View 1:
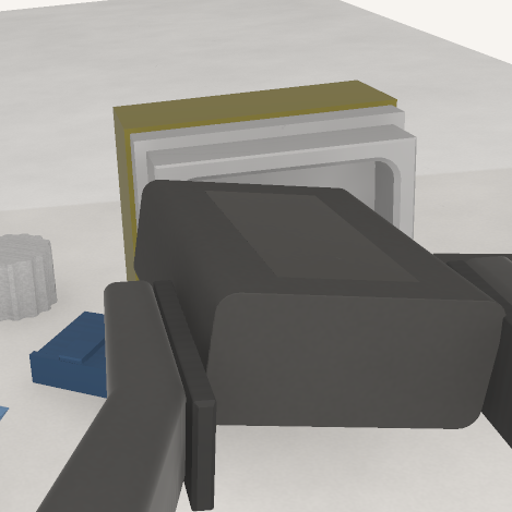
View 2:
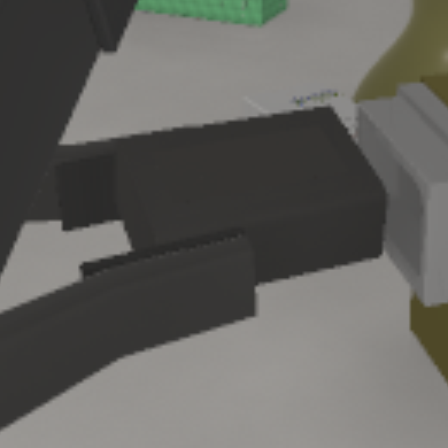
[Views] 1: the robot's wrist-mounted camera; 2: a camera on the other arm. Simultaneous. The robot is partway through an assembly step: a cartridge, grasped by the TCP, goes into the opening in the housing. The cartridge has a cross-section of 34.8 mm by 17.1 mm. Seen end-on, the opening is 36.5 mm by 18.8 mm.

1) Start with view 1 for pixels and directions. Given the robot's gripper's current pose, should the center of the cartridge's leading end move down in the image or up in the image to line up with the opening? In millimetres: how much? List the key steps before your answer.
Leading end at (242,233), opening at (287,225)
Gap along the axis ≈ 4.6 mm
Pushed straight in, it lands at (235,224)
Its miss has a component of 1.6 px up in the image
Scale that way ≈ 5.62 px/mm
Offset = 1.6 / 5.62 = 0.3 mm
=> Down, 0.3 mm

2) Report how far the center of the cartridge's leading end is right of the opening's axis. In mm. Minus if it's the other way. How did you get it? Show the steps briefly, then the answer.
Leading end at (242,233), opening at (287,225)
Gap along the axis ≈ 4.6 mm
Pushed straight in, it lands at (235,224)
Its miss has a component of 51.7 px left
Scale that way ≈ 5.9 px/mm
Offset = 51.7 / 5.9 = 8.8 mm
=> -8.8

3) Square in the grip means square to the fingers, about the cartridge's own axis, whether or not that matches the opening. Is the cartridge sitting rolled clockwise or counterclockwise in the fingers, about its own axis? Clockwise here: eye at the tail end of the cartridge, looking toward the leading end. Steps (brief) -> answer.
Across its leading end, its midline runs from (234,281) to (250,183)
Square in the fingers, that would run from (241,281) to (243,183)
So it's rolled about 8° clockwise
=> Clockwise

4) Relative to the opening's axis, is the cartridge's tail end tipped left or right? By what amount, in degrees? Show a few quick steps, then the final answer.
Leading end at (242,233)
30 mm back along its center line: (309,312)
If it were straight, that would be at (297,311)
The difference has a component of 12.3 px right
At about 7.55 px/mm, that's 12.3 / 7.55 = 1.6 mm
Its tail end leans asin(1.6 / 30) = 3° that way, so its leading end points left
=> Right, 3°

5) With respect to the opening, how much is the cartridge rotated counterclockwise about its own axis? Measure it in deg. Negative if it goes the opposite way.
-10

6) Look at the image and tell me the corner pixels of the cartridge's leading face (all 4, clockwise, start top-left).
(143,178), (354,188), (335,285), (131,278)

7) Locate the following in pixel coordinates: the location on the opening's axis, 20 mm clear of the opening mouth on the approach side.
(326,270)

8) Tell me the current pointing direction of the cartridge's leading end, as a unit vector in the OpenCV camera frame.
[-0.09, -0.33, 0.94]

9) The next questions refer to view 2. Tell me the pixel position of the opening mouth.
(388,198)

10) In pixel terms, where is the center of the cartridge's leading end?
(353,178)

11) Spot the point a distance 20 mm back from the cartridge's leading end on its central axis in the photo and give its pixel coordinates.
(258,196)

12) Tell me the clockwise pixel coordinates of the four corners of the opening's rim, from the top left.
(361,122), (422,193), (418,282), (358,202)

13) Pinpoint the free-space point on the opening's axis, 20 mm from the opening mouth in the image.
(291,213)

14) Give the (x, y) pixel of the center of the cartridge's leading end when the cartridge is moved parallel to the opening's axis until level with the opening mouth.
(374,175)
